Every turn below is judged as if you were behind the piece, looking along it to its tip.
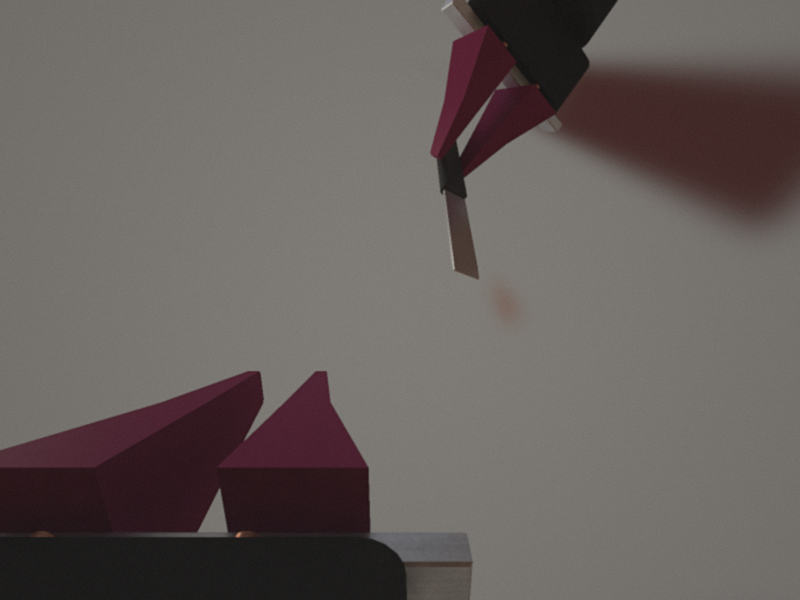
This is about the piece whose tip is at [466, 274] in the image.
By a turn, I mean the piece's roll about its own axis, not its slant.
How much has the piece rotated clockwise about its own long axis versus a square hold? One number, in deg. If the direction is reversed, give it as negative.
11.8
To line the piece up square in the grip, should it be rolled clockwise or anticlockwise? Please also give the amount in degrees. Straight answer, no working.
anticlockwise, 11.8°
